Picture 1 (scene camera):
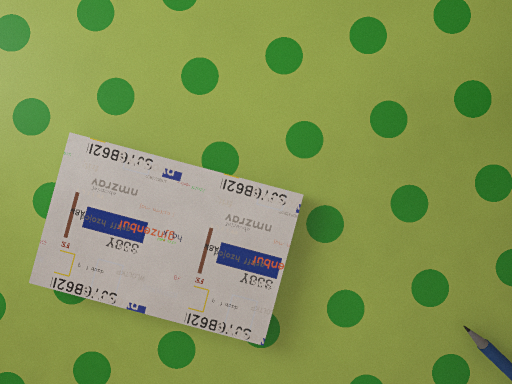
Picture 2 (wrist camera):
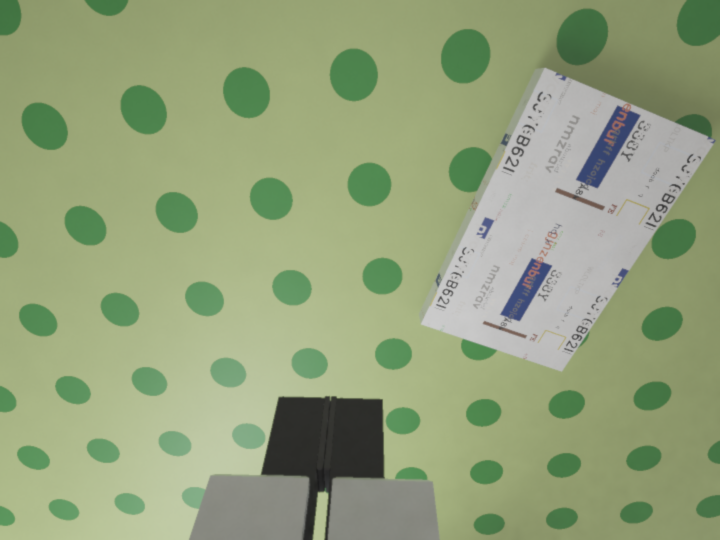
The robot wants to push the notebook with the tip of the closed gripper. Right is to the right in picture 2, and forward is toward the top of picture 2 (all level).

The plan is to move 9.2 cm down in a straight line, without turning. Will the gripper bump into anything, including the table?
No.
